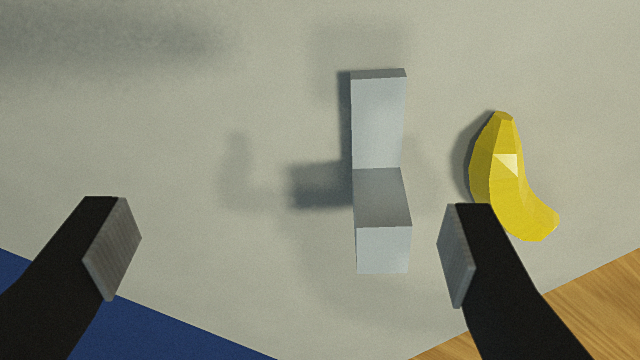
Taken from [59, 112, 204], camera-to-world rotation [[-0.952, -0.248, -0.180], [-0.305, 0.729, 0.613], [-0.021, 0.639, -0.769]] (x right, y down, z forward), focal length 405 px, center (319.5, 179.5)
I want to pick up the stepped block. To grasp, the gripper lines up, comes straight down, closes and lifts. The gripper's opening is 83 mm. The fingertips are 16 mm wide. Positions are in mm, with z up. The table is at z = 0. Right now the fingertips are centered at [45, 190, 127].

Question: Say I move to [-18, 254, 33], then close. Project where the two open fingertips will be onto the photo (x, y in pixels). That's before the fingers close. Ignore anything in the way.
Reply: [306, 202] and [451, 204]

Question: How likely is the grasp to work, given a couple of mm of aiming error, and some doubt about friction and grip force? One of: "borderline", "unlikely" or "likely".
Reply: likely

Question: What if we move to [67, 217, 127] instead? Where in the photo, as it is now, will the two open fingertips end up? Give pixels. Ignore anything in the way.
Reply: [59, 260] and [333, 266]
